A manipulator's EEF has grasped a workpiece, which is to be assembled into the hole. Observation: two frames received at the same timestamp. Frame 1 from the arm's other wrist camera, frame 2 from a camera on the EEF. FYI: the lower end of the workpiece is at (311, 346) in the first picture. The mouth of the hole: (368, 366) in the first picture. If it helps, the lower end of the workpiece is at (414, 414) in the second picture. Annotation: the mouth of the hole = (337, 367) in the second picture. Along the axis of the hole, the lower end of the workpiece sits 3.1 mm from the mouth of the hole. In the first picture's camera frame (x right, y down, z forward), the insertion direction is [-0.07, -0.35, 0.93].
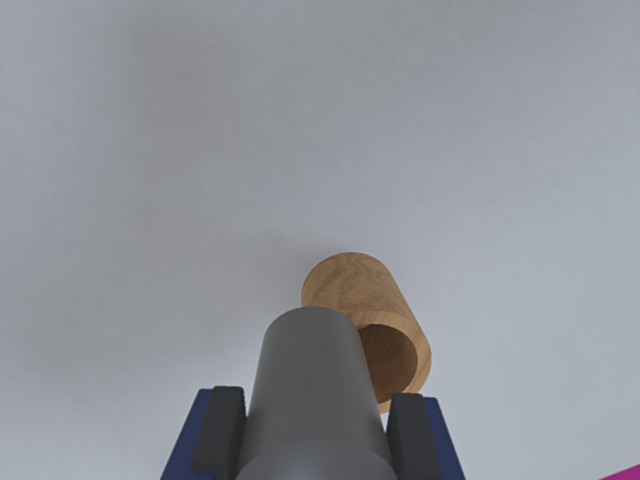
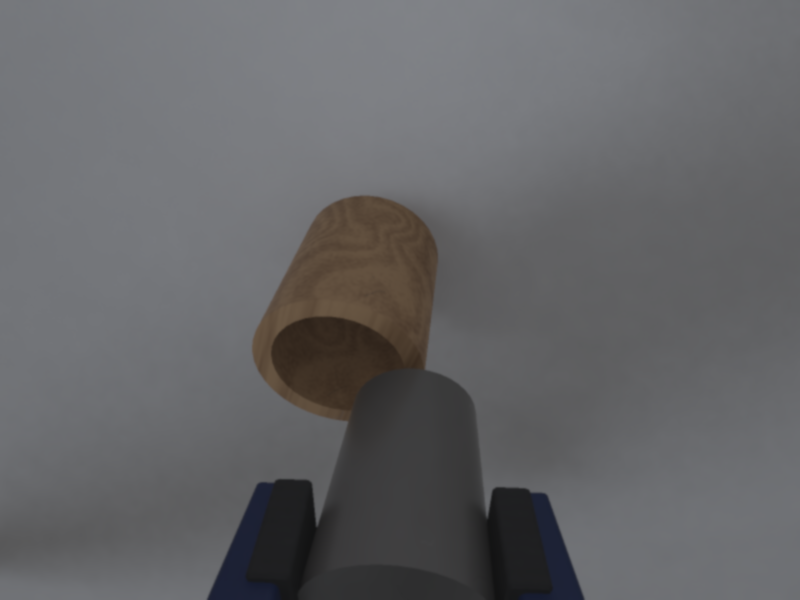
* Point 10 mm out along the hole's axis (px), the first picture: (375, 389)
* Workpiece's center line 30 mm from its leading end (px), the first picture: (314, 437)
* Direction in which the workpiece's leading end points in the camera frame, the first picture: [-0.04, -0.43, 0.90]
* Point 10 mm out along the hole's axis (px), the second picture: (327, 402)
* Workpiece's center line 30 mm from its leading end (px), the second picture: (402, 538)
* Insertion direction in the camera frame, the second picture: [0.12, -0.63, 0.76]
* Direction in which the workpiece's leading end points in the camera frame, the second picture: [0.09, -0.56, 0.82]
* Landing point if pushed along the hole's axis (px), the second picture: (415, 403)
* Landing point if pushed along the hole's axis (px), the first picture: (311, 340)

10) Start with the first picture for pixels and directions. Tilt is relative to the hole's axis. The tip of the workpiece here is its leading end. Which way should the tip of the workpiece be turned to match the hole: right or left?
Left

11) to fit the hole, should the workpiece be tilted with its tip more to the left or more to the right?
left

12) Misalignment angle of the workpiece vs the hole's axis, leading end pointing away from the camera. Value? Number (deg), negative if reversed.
-5

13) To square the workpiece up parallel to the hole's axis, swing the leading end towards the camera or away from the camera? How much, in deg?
Away, 5°

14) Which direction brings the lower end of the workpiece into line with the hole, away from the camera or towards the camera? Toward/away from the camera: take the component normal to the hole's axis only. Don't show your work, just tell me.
Away

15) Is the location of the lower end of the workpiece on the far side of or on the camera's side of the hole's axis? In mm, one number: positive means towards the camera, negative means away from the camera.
13

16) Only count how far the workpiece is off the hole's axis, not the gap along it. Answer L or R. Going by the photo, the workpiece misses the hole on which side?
L

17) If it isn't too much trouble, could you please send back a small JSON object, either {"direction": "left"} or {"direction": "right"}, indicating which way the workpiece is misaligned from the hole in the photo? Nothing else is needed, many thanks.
{"direction": "left"}

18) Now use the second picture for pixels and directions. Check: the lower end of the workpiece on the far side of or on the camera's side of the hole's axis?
Far side

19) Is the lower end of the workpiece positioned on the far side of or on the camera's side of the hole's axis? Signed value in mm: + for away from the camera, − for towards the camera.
7

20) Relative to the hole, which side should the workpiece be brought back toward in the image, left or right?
Left

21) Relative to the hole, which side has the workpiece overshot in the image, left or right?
Right
